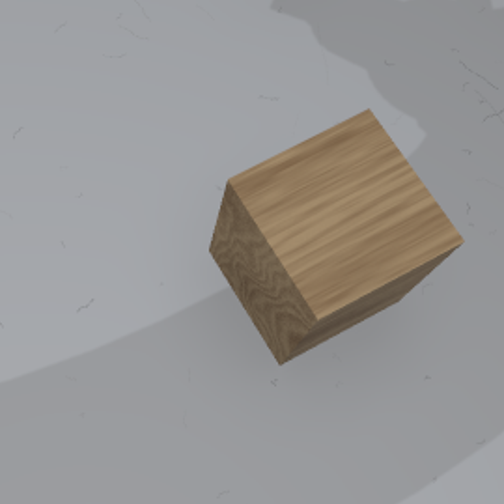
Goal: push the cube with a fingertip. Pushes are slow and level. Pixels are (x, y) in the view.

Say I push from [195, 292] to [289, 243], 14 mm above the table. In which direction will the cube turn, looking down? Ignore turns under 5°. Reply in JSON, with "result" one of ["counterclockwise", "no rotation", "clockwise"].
{"result": "clockwise"}
